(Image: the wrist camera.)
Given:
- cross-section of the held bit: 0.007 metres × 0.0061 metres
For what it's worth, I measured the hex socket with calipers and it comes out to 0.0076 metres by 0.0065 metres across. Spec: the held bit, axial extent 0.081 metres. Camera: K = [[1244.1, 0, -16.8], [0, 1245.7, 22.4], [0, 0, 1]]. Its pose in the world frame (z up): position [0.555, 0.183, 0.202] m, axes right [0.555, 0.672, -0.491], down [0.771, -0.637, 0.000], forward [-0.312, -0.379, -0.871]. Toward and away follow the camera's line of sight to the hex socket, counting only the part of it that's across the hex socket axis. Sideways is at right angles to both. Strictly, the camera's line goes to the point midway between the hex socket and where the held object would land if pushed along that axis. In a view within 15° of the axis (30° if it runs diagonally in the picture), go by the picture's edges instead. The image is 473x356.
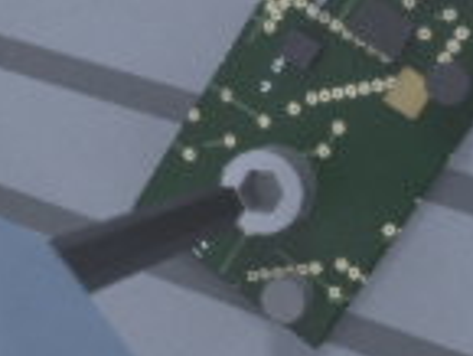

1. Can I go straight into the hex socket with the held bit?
Yes. It's lined up and straight, so guide it straight in.
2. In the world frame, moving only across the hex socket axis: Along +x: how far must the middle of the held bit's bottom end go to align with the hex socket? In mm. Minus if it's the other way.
0
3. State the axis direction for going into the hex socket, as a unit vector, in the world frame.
[0.00, 0.00, -1.00]
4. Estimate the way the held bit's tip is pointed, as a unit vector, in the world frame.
[0.00, 0.00, -1.00]
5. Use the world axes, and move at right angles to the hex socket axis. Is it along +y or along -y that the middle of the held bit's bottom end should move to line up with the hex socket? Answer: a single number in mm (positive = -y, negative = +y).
0
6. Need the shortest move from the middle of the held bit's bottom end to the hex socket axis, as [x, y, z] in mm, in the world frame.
[0.1, -0.1, 0.0]
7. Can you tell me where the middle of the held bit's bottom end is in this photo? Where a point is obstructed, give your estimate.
(222, 206)
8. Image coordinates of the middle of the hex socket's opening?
(260, 191)
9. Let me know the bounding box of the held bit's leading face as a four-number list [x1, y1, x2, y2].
[203, 187, 242, 225]
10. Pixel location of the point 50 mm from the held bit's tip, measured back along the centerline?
(71, 266)
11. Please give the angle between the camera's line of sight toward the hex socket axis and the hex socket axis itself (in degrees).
18°
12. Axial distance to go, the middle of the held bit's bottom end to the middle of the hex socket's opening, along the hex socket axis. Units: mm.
18 mm
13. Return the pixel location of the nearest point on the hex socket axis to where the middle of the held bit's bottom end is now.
(222, 207)
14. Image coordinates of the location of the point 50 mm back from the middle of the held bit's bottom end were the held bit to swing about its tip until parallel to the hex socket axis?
(71, 266)
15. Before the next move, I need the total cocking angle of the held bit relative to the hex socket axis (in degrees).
0°
